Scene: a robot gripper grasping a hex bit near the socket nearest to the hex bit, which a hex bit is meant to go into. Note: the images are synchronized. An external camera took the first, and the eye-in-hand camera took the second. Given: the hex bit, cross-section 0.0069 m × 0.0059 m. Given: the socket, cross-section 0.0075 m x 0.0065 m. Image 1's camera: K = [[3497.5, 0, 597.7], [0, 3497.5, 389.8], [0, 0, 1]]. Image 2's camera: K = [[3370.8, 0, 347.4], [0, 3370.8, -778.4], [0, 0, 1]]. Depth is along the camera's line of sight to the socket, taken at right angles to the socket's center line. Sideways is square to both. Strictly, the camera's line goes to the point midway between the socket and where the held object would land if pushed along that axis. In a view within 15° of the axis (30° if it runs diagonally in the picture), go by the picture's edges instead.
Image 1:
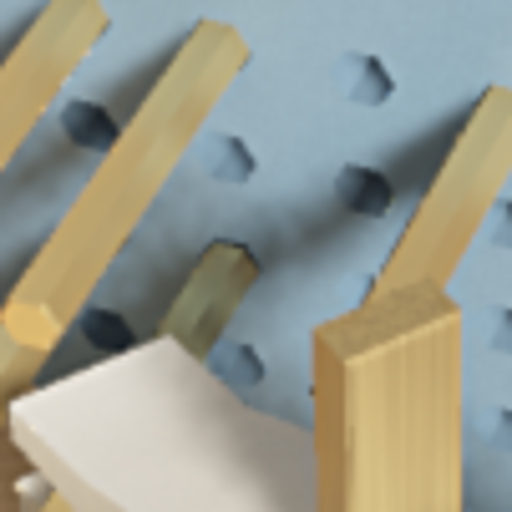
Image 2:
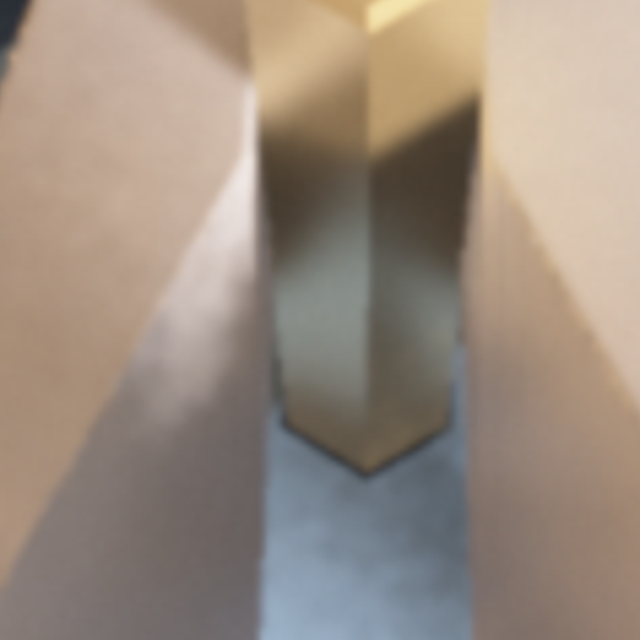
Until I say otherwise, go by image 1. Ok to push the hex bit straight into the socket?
Yes. It's lined up and straight, so push it straight in.
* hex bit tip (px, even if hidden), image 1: (231, 264)
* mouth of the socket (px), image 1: (231, 263)
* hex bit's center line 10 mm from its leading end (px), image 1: (195, 321)
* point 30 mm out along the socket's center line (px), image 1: (119, 440)
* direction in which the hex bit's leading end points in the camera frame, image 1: [0.31, -0.64, 0.70]
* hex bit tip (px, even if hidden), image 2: (367, 378)
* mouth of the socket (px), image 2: (367, 377)
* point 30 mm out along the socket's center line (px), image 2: (367, 163)
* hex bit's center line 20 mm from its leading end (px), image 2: (367, 246)
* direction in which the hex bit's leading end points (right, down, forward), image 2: [0.00, 0.51, 0.86]
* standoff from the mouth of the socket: 0.1 mm
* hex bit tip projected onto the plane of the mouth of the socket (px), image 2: (367, 379)
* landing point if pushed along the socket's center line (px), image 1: (231, 263)
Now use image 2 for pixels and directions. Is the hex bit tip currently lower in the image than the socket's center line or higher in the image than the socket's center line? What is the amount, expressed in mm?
0.1 mm lower
